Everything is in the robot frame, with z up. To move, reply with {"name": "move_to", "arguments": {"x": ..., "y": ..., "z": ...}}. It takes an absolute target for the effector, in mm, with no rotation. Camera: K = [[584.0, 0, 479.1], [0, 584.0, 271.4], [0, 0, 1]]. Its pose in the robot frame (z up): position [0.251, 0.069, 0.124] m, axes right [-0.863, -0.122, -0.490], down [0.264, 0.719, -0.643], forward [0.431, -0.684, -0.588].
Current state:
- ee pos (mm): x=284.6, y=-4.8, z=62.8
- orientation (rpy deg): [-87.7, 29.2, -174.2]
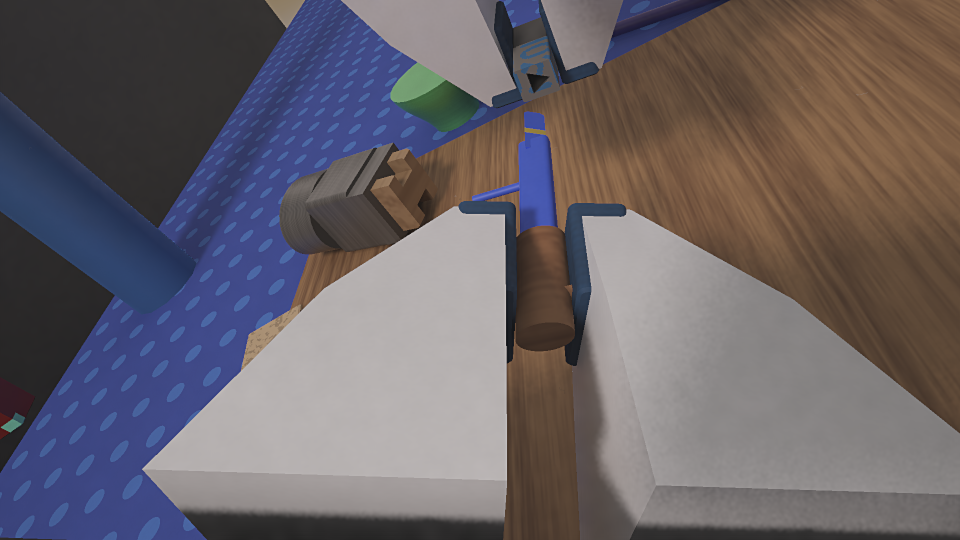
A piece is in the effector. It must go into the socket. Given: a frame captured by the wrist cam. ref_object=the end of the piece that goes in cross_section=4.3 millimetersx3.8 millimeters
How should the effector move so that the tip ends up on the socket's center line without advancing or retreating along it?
{"name": "move_to", "arguments": {"x": 283.5, "y": -4.9, "z": 62.1}}
